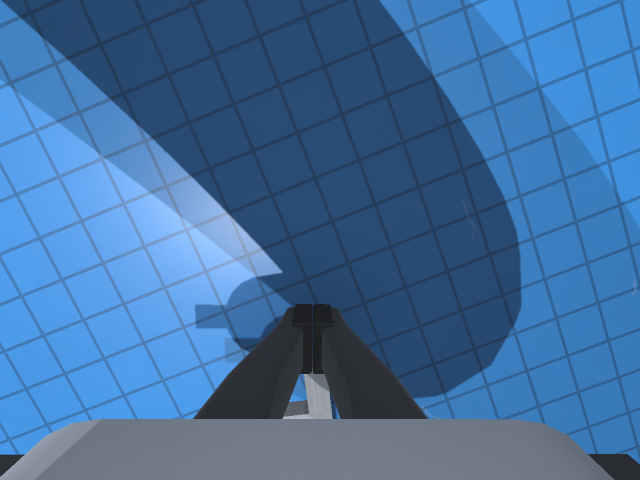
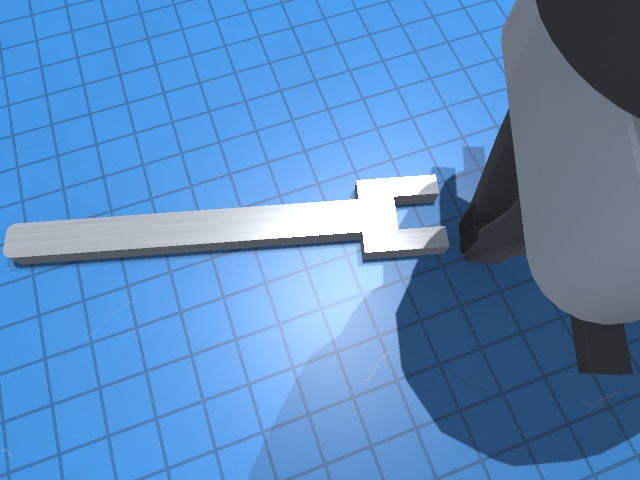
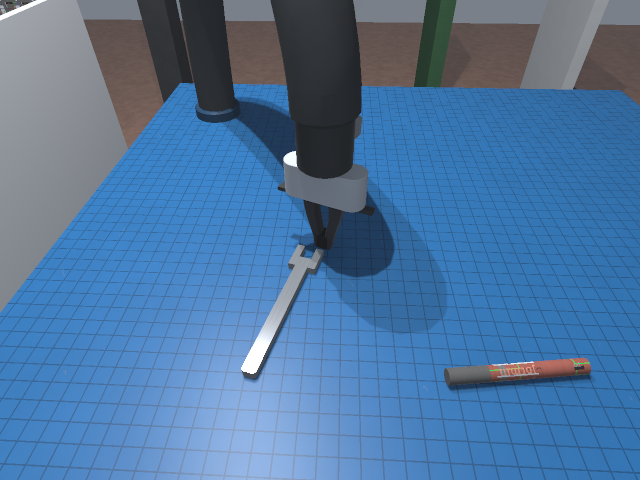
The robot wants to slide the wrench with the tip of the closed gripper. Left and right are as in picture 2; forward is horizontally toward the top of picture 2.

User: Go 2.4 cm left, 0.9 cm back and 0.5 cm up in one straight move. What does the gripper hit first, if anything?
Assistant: The wrench
